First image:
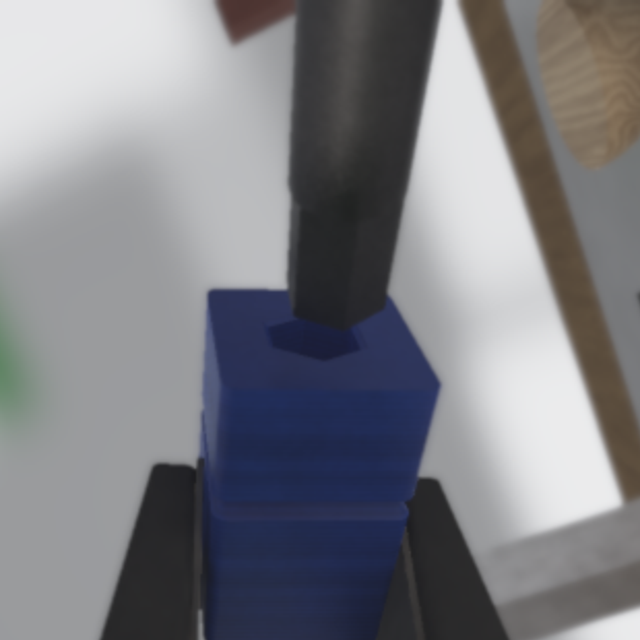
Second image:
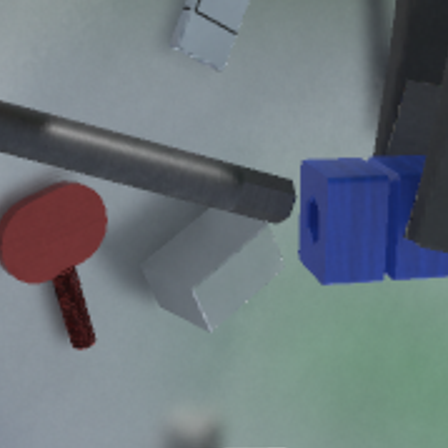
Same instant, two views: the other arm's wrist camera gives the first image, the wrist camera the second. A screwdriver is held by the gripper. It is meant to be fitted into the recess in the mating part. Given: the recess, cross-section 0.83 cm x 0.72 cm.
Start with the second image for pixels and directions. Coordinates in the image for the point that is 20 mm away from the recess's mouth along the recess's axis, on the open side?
(197, 225)
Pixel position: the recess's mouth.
(312, 220)
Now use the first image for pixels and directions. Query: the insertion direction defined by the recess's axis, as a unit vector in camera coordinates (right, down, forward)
[-0.05, 0.79, 0.61]
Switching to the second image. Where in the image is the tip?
(287, 202)
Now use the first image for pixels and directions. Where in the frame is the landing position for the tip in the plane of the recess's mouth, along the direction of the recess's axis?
(325, 352)
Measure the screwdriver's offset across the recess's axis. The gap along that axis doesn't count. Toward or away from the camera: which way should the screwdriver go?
Away from the camera
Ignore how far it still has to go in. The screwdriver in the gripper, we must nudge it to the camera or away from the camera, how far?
Away from the camera, 3.0 mm.
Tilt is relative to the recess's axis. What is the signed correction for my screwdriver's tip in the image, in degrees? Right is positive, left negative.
-2°
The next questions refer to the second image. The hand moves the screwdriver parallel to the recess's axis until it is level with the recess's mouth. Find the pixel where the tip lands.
(312, 201)
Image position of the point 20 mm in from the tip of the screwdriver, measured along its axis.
(178, 173)
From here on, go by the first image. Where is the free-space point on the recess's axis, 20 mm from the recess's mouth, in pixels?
(352, 63)
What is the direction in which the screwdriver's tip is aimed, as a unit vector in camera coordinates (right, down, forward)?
[0.04, 0.56, 0.83]
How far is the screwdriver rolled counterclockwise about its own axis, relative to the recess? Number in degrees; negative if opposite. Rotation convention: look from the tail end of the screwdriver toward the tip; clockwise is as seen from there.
1
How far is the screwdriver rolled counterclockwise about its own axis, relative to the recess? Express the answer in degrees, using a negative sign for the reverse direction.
1
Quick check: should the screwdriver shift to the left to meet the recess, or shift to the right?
It should shift to the left.
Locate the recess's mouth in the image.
(314, 334)
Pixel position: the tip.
(333, 299)
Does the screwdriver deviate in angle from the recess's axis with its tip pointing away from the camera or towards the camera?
away
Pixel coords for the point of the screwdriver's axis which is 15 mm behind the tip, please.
(356, 110)
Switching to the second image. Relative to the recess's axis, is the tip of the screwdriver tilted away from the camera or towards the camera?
away
